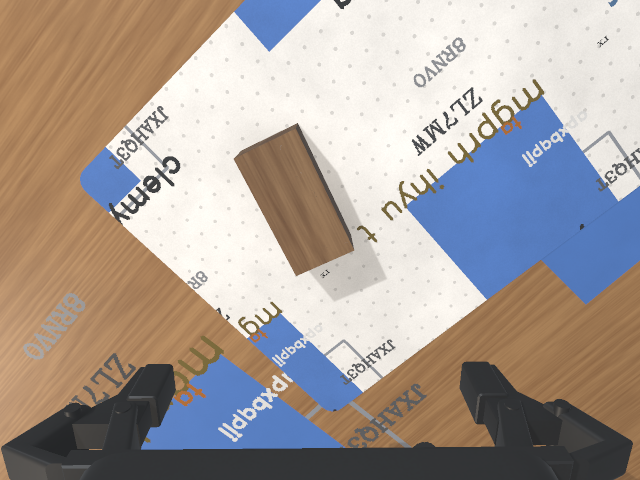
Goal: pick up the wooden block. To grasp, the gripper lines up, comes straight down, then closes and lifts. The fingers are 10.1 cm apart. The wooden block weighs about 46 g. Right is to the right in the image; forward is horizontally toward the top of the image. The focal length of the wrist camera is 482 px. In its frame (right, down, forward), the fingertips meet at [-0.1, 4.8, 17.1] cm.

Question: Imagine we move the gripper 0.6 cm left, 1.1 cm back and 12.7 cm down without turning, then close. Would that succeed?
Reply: No

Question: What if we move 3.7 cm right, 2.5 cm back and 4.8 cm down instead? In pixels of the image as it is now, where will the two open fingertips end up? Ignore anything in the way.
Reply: [287, 361] and [504, 359]

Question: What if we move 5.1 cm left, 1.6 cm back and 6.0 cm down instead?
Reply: [105, 331] and [315, 329]

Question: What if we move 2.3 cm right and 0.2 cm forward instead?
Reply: [238, 373] and [524, 371]

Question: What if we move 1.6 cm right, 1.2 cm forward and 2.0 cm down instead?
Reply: [226, 319] and [489, 317]

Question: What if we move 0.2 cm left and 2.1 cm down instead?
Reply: [185, 346] and [441, 344]

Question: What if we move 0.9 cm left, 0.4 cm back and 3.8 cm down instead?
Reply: [178, 333] and [412, 332]

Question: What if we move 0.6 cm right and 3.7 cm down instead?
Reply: [212, 325] and [448, 323]
